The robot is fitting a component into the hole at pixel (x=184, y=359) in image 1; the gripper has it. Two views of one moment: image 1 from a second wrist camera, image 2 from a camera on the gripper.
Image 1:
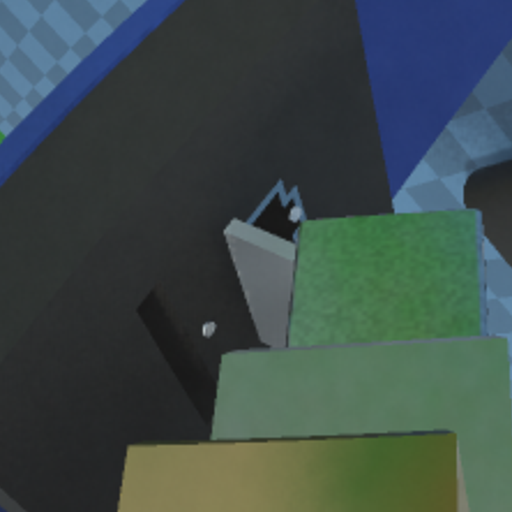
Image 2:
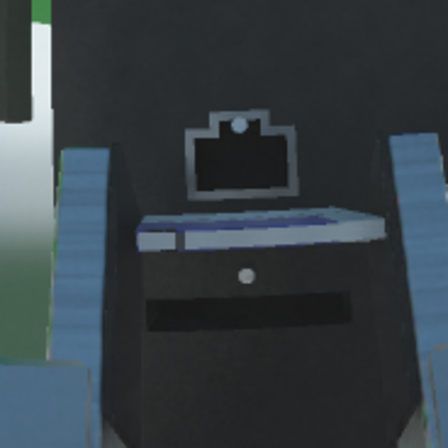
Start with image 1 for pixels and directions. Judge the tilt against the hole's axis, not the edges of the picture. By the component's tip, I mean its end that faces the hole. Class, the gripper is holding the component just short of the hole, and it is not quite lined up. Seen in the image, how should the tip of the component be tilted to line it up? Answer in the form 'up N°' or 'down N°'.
down 1.6°
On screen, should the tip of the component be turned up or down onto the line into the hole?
down
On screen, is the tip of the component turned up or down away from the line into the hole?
up
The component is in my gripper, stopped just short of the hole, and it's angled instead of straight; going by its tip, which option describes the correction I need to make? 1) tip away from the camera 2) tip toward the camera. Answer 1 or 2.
1
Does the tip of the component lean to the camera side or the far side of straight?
It leans to the camera side, by 4.4°.
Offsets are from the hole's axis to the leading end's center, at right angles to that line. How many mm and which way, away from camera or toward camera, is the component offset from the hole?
4.6 mm away from the camera.
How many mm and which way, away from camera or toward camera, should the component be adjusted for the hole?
4.6 mm toward the camera.
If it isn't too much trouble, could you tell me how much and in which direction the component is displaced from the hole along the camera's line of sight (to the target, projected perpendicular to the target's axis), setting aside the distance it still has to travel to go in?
4.6 mm away from the camera
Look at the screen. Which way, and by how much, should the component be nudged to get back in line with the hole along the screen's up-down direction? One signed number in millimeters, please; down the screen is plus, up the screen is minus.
+11.5 mm
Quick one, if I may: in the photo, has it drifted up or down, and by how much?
Up, 11.5 mm
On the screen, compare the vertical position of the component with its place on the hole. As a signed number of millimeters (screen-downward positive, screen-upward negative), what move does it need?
+11.5 mm
